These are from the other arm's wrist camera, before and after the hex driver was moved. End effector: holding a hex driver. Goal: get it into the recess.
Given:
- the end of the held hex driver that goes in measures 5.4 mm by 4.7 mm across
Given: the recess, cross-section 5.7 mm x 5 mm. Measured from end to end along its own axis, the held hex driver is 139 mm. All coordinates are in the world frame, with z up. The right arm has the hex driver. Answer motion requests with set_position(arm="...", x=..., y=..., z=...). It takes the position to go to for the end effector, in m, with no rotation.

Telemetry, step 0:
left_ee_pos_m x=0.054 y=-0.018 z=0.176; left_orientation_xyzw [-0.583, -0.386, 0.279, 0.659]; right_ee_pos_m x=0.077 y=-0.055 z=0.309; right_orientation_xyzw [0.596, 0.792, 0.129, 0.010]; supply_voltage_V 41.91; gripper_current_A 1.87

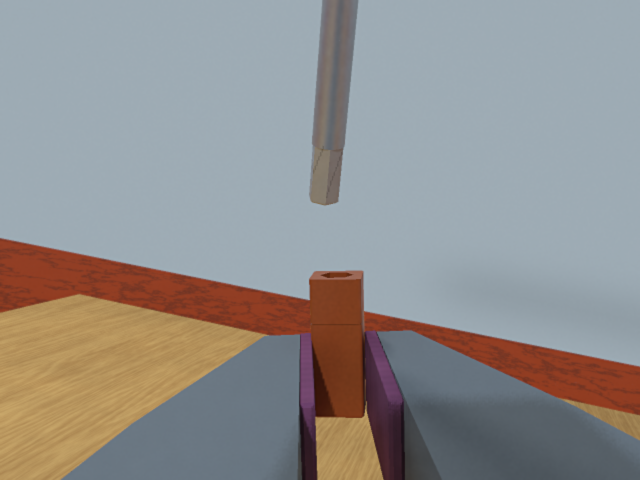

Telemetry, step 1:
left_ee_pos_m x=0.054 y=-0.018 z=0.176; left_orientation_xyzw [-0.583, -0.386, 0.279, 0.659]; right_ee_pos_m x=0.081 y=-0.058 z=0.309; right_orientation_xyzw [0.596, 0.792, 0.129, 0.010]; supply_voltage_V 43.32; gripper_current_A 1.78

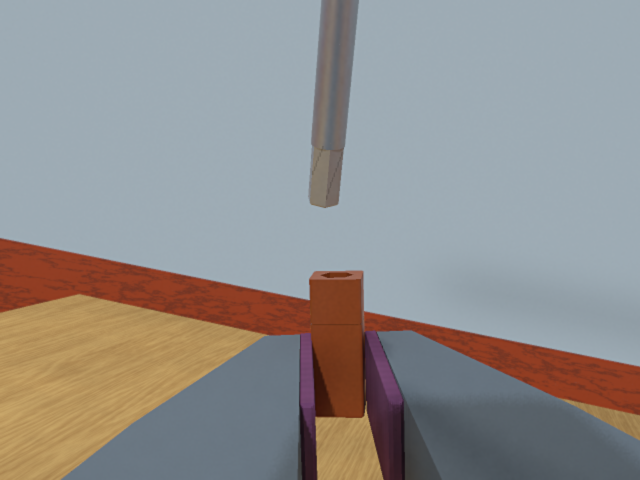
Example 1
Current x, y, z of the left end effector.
x=0.054 y=-0.018 z=0.176
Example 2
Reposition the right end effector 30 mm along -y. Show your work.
Now at x=0.081 y=-0.058 z=0.309
Move by x=0.000 y=-0.030 z=0.000
x: 0.081 + 0.000 = 0.081
y: -0.058 - 0.030 = -0.088
z: 0.309 + 0.000 = 0.309
Answer: set_position(arm="right", x=0.081, y=-0.088, z=0.309)
